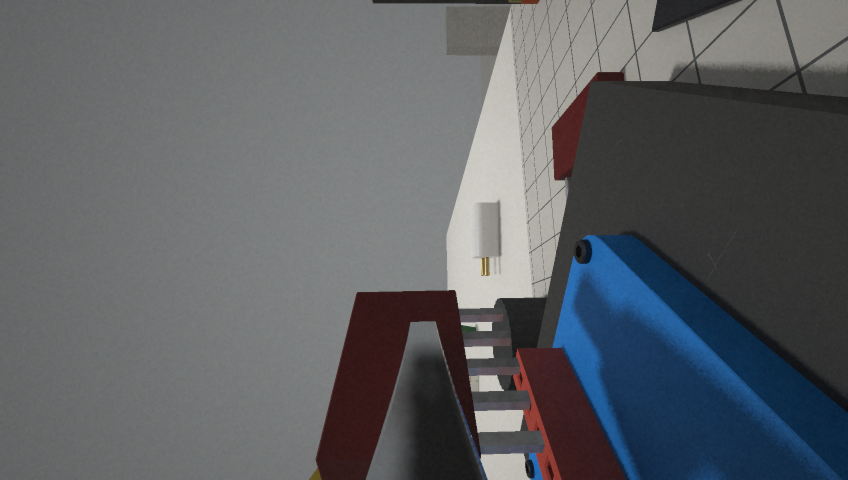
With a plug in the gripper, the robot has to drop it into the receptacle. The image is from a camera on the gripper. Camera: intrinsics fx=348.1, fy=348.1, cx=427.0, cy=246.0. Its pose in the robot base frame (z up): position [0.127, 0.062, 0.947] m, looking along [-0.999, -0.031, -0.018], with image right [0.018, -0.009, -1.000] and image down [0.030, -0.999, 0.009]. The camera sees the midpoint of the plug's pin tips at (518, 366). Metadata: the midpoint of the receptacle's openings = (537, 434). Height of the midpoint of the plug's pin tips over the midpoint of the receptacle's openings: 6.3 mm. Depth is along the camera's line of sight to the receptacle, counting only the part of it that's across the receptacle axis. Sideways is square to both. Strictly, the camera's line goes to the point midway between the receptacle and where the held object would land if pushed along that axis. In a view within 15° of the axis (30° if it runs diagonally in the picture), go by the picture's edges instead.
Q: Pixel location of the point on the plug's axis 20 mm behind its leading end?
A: (422, 368)
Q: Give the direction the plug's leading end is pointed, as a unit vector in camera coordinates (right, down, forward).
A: [1.00, -0.02, 0.02]
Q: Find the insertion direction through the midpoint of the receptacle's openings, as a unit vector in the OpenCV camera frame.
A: [1.00, -0.01, 0.02]
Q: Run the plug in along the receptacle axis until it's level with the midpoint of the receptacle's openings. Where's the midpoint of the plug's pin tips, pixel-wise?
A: (547, 365)
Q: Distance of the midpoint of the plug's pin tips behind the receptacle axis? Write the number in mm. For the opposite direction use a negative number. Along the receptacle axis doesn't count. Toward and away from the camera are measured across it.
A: -13.8
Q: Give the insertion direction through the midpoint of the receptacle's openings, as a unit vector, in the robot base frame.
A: [0.00, 0.00, -1.00]
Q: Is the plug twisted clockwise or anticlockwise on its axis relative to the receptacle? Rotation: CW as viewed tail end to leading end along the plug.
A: clockwise
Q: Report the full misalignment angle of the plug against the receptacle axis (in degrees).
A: 0.6
